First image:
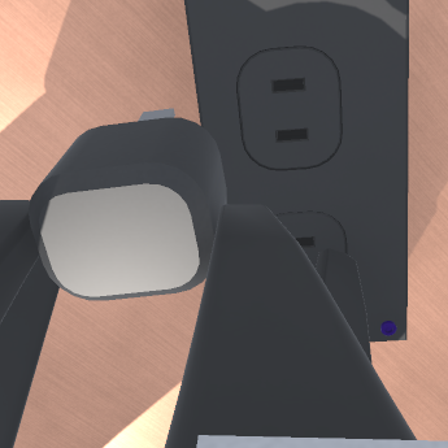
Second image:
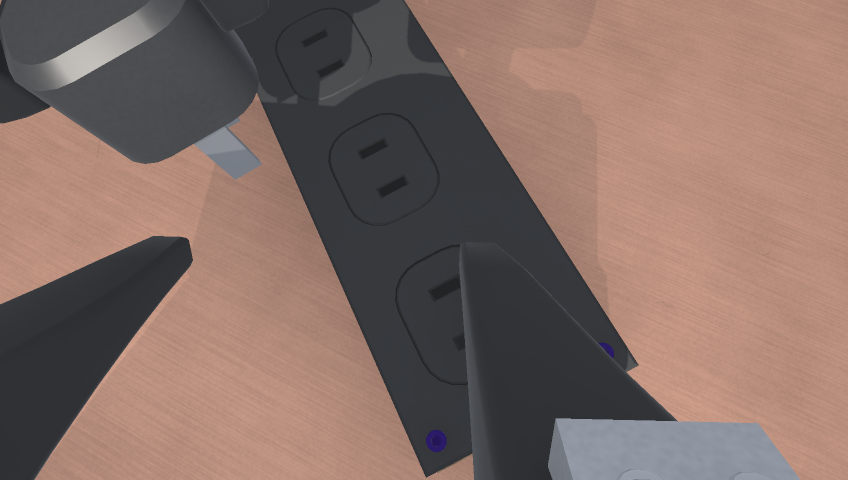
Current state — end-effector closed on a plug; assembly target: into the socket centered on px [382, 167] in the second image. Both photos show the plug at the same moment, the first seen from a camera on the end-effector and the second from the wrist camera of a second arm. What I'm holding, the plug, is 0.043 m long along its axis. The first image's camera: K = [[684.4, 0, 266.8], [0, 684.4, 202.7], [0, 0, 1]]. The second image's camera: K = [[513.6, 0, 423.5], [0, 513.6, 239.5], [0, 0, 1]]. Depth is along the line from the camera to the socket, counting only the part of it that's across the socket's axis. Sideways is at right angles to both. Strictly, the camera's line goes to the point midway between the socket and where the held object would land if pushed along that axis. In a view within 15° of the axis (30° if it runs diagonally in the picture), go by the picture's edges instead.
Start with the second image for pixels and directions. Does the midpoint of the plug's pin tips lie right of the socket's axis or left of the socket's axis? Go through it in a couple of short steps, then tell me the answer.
Tip at (237, 148), socket at (382, 167)
Gap along the axis ≈ 27.4 mm
Pushed straight in, it lands at (289, 199)
Its miss has a component of 94.5 px left
Scale that way ≈ 3.83 px/mm
Offset = 94.5 / 3.83 = 24.7 mm
=> Left
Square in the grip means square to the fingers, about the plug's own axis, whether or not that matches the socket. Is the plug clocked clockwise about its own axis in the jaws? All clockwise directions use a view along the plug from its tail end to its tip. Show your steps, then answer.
Across its tip, its midline runs from (224, 155) to (250, 140)
Square in the fingers, that would run from (223, 153) to (250, 142)
So it's rolled about 9° counterclockwise
=> No
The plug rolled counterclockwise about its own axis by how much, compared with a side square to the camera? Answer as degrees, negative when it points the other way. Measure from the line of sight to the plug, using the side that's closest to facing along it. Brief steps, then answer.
Across its tip, its midline runs from (224, 155) to (250, 140)
Square to the camera, that would run from (226, 158) to (248, 138)
So it's rolled about 16° clockwise
=> -16
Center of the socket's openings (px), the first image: (290, 110)
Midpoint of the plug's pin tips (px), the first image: (165, 142)
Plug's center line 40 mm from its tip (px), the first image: (124, 233)
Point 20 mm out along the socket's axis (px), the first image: (291, 139)
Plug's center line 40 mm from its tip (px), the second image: (94, 7)
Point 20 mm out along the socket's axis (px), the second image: (361, 126)
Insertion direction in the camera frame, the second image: [0.16, 0.33, 0.93]
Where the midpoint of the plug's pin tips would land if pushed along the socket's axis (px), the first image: (183, 102)
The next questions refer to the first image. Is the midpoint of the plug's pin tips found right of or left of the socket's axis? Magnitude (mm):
Left, 25.9 mm
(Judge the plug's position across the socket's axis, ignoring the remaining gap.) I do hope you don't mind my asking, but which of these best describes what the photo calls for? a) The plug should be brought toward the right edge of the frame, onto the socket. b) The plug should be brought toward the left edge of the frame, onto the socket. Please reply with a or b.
a
